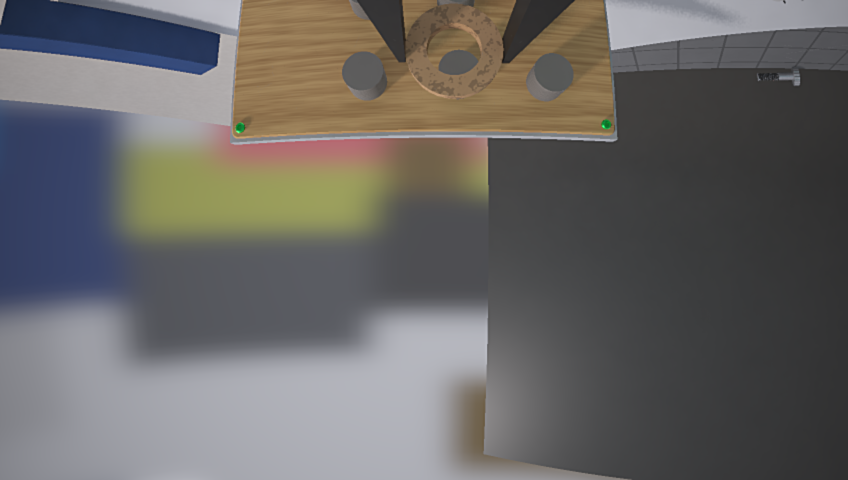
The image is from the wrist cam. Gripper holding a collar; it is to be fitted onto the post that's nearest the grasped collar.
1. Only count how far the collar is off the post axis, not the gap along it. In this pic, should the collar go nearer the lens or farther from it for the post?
Farther

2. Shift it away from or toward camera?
Away

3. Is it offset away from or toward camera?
Toward

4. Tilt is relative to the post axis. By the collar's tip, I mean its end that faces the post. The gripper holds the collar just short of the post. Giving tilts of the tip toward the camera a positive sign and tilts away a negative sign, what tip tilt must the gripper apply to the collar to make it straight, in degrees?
+7°

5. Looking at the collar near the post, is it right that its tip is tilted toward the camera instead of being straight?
No

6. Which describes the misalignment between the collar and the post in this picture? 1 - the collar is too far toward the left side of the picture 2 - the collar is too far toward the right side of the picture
1
